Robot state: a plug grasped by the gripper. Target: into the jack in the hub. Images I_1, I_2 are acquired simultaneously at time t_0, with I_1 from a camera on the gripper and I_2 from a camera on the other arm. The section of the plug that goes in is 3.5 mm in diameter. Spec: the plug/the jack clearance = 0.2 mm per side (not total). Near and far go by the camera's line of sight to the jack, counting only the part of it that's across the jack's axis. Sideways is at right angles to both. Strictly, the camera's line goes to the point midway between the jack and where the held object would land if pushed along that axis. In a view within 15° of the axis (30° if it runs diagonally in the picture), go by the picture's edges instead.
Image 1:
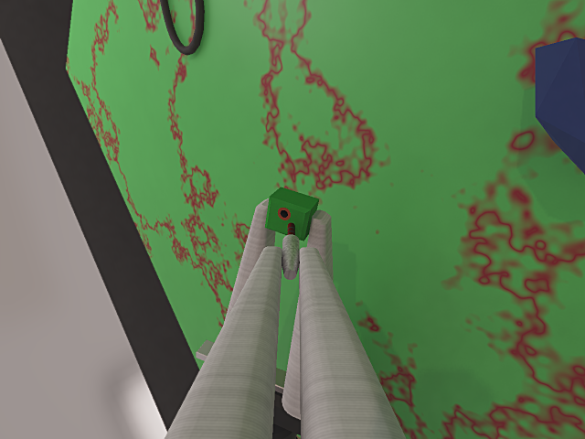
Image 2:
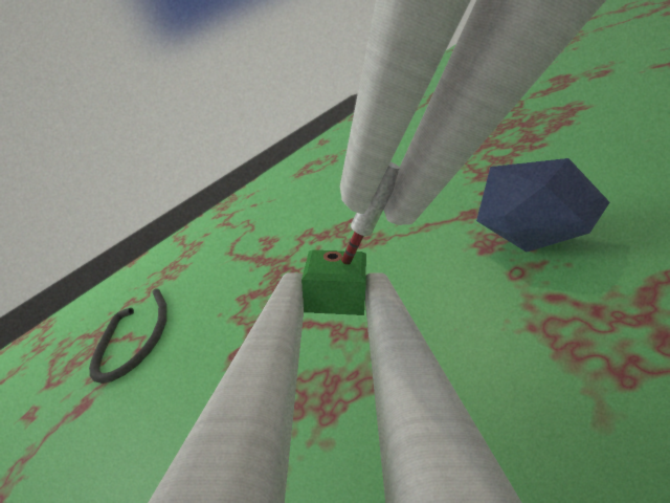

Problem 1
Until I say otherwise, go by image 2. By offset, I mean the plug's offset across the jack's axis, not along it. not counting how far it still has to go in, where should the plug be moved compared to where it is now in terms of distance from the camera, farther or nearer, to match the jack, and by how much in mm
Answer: farther, 5 mm
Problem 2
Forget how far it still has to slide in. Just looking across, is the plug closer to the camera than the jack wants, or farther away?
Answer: closer
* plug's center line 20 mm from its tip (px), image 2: (368, 213)
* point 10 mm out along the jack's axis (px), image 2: (332, 231)
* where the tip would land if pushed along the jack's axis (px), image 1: (291, 224)
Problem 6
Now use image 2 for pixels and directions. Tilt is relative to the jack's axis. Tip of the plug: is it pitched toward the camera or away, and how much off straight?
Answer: Away, 2°
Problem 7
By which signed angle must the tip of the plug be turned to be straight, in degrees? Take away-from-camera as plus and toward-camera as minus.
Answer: -2°
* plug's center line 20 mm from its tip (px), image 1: (290, 249)
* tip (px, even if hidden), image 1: (291, 225)
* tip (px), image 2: (345, 262)
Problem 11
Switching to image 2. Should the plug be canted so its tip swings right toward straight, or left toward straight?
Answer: Right
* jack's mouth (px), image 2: (332, 256)
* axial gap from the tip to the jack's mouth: 1 mm
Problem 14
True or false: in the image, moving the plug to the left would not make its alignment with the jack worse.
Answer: True
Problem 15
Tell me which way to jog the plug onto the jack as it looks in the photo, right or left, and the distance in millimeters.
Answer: Left, 4 millimeters
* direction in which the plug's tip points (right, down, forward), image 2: [-0.35, 0.78, 0.53]
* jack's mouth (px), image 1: (284, 213)
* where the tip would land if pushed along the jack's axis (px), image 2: (345, 263)
